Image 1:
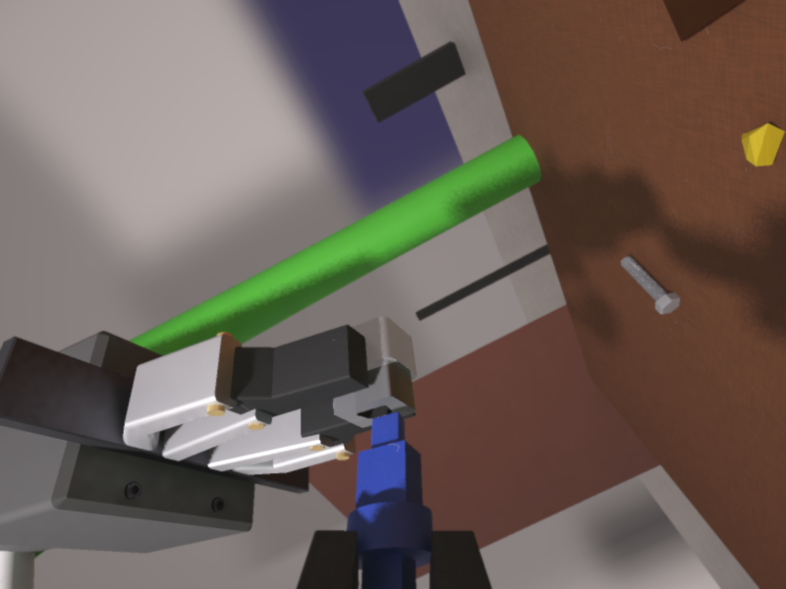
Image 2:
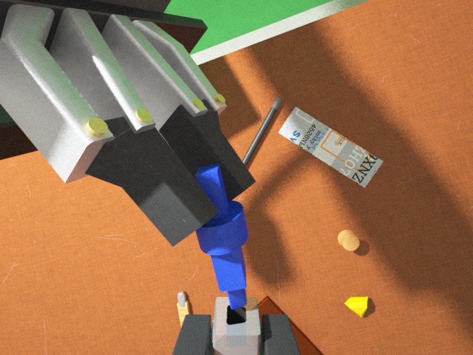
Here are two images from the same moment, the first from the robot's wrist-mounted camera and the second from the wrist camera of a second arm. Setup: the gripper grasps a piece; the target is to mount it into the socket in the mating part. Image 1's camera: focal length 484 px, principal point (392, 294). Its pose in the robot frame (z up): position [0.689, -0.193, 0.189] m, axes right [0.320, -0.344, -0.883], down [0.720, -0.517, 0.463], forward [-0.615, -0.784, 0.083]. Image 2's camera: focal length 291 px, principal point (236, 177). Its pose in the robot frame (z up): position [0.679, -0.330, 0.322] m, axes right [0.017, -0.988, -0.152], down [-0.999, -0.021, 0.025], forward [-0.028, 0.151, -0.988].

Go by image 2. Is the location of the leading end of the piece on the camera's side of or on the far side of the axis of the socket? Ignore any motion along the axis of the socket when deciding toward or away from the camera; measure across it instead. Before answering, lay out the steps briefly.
Image 2: tip at (239, 300), socket at (236, 314)
Image 1: tip at (390, 419), socket at (375, 412)
Let g be the gap along the axis, d the offset away from image 2's camera, and s the offset to the right in image 2
s ≈ 0.9 mm
In image 2 it looks 4.6 mm out along the axis: 0.75 g + 0.66 d = 4.6
In image 1 it looks 2.3 mm out along the axis: 0.94 g - 0.17 d + 0.31 s = 2.3
Solving: g = 2.8 mm, d = 3.8 mm
Answer: far side
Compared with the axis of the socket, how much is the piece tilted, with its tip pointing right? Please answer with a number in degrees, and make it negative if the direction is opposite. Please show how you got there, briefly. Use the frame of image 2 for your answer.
Tip at (239, 300)
50 mm back along its center line: (208, 171)
If it were straight, that would be at (239, 167)
The difference has a component of 31.2 px left
At about 3.13 px/mm, that's 31.2 / 3.13 = 10.0 mm
Its rear end leans asin(10.0 / 50) = 12° that way, so its tip points right
Answer: 12
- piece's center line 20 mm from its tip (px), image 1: (389, 491)
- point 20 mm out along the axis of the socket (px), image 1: (382, 486)
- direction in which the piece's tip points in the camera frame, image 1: [0.00, -0.72, 0.70]
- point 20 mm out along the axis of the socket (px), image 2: (236, 265)
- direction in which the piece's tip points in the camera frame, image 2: [0.20, 0.94, 0.27]
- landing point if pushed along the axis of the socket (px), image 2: (239, 307)
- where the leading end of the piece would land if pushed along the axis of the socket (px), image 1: (389, 410)
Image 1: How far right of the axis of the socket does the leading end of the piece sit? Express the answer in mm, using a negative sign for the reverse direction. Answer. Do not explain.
3.8
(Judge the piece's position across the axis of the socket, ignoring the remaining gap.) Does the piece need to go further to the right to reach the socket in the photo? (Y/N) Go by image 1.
N
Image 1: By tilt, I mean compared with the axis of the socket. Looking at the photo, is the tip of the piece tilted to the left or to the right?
To the right.
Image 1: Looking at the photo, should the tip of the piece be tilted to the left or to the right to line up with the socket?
To the left.
